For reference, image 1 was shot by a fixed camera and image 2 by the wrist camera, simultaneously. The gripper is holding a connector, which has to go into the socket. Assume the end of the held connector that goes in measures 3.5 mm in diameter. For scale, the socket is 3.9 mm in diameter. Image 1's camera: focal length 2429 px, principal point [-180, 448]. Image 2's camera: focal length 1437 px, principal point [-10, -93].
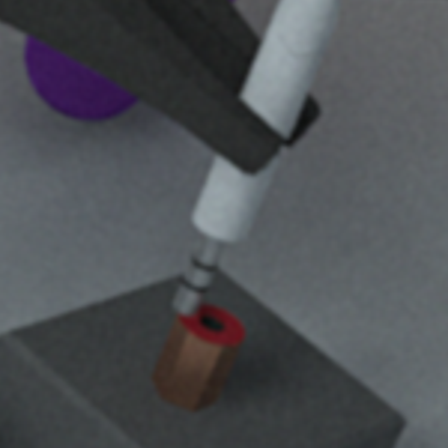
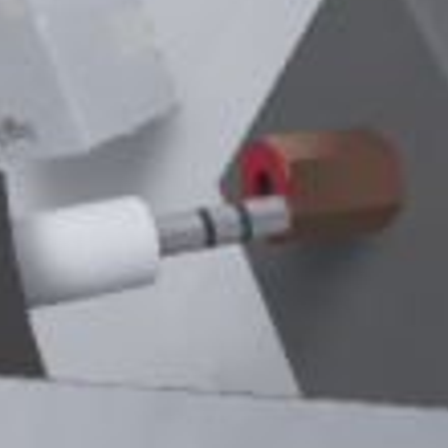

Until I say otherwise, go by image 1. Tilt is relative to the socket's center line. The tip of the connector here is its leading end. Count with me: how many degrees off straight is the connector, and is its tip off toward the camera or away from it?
4 degrees, toward the camera.
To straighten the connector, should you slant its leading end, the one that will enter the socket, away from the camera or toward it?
away
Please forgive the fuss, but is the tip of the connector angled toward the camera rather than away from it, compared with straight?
Yes
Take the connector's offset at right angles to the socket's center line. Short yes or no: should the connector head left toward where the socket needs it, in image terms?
No
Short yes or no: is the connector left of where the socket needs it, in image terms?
Yes
